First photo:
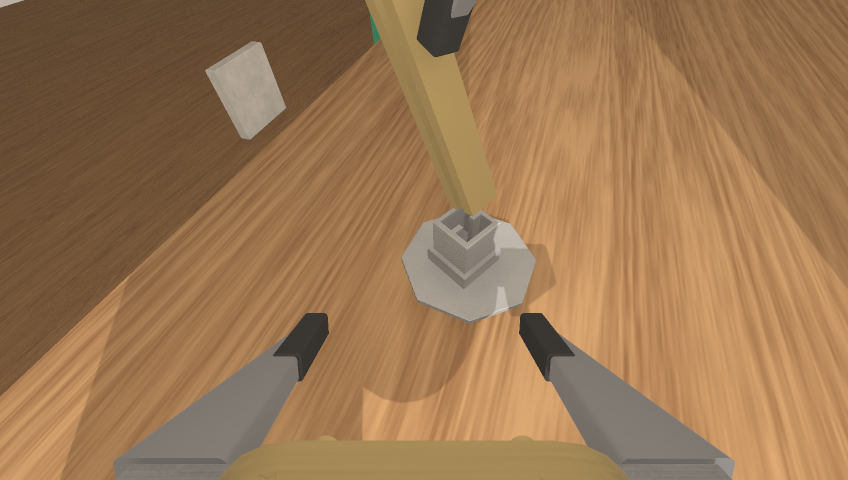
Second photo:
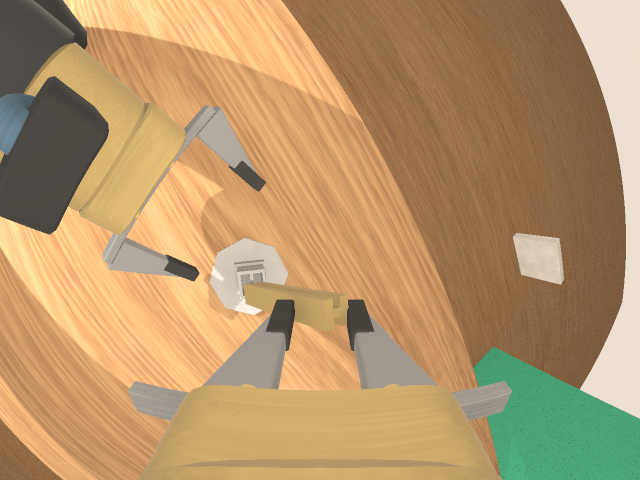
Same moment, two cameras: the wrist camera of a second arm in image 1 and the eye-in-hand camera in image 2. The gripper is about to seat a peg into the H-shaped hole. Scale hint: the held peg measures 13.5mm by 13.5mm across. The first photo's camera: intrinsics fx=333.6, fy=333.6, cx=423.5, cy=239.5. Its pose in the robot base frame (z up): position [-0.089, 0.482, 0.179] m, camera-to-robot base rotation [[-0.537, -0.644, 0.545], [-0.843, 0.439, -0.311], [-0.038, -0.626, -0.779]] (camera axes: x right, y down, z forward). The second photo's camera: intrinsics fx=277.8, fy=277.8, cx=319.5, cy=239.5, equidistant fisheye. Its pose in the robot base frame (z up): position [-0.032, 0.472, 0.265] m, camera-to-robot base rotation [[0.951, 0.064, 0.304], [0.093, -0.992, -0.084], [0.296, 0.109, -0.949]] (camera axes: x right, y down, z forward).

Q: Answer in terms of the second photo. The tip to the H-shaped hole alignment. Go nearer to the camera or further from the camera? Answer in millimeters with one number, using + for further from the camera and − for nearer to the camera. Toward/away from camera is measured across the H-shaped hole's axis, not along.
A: -3
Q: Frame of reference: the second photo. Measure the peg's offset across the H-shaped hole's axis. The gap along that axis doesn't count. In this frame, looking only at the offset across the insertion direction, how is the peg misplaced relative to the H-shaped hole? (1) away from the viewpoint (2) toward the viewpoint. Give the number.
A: 1
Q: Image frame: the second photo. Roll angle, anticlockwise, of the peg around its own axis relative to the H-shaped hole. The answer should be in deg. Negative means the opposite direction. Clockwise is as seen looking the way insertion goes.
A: -3
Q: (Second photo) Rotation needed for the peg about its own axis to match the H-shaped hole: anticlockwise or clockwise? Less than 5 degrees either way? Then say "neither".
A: neither
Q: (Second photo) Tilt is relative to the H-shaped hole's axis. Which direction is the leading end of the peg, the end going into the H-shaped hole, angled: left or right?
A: left
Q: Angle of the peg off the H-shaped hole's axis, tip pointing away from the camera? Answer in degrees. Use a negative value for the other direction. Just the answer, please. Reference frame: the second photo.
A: 5
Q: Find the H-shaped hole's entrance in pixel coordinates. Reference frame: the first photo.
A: (466, 221)
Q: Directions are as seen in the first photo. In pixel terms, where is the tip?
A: (473, 201)
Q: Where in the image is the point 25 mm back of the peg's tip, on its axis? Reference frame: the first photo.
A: (453, 145)
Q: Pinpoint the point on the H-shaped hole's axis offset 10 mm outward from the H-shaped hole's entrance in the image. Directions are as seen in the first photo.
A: (467, 204)
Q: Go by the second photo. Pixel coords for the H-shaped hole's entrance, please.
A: (252, 284)
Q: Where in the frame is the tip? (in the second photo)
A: (253, 292)
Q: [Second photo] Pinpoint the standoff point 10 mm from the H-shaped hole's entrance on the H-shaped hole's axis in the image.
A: (253, 288)
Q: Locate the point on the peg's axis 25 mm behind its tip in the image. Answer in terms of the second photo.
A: (271, 297)
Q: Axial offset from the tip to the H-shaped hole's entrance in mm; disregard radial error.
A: 10 mm
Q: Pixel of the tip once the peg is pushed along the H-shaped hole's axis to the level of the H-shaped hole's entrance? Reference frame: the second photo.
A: (252, 288)
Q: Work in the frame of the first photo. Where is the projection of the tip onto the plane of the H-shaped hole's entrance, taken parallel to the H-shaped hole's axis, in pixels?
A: (471, 218)
